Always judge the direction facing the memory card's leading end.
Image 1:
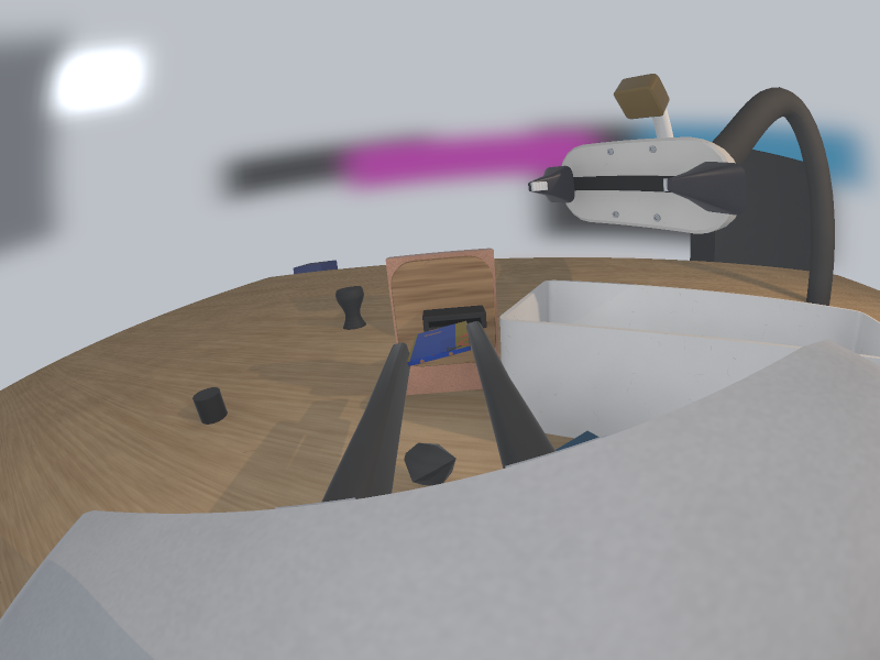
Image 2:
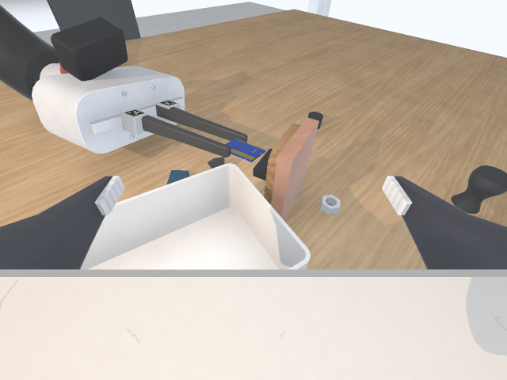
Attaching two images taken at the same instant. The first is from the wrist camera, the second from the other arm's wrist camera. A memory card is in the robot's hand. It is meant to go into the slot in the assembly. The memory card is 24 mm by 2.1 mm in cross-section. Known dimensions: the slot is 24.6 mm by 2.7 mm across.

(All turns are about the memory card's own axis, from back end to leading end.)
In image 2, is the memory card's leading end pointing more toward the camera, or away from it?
toward
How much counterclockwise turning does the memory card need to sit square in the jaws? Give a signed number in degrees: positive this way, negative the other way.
0
